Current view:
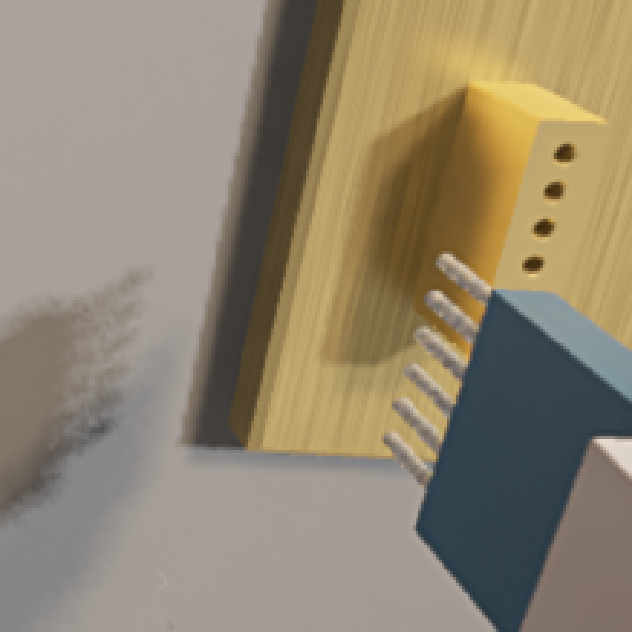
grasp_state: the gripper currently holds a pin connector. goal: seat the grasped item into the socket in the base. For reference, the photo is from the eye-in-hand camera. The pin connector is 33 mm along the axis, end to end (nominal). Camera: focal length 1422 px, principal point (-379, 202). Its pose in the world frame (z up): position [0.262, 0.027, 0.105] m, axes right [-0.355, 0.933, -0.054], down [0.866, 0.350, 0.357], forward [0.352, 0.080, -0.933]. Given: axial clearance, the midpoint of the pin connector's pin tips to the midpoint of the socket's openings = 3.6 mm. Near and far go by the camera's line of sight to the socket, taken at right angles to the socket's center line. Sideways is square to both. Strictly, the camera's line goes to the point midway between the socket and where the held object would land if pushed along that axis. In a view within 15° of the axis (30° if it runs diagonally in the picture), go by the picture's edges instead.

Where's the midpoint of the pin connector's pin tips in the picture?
(416, 352)

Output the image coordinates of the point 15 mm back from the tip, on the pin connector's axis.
(549, 481)

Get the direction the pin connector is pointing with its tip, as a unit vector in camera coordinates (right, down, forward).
[0.04, -0.37, 0.93]

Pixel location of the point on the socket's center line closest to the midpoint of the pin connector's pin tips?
(571, 270)

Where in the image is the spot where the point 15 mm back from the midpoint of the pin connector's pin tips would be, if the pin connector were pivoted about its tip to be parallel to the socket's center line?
(546, 478)

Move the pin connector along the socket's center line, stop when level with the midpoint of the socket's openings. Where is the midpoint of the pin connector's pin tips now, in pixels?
(390, 327)

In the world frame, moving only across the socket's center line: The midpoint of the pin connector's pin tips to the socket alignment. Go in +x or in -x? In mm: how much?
-x, 8 mm

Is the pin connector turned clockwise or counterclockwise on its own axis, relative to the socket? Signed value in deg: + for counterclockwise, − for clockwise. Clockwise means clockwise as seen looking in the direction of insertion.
-1.9

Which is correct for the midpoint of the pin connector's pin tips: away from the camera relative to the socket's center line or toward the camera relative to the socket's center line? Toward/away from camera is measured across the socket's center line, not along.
Toward

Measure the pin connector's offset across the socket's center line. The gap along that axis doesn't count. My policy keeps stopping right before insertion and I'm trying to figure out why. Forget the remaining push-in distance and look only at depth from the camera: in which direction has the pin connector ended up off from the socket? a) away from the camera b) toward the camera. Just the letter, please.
b

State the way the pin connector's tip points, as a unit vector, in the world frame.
[-0.01, -0.02, -1.00]

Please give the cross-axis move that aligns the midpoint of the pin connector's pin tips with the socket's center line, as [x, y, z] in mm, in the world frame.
[-8.4, 5.6, 0.0]

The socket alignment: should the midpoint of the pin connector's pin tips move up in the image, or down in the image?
Up

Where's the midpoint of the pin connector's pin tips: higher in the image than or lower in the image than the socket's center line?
Lower
